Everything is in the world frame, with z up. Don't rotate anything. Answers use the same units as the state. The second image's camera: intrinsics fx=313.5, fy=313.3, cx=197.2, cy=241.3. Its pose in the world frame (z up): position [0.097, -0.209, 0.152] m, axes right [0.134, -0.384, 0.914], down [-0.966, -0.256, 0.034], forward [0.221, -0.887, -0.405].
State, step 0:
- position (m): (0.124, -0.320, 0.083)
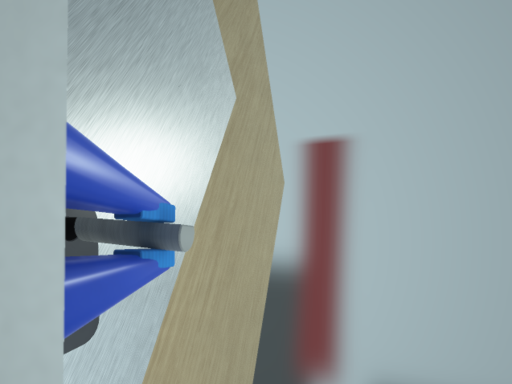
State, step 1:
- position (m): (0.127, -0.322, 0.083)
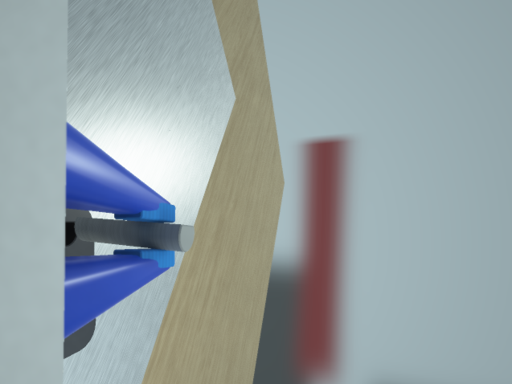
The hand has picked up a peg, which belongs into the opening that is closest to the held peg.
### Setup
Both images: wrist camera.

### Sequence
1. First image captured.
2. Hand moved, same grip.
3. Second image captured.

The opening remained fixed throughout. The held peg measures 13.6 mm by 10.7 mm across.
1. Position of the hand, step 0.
(0.124, -0.320, 0.083)
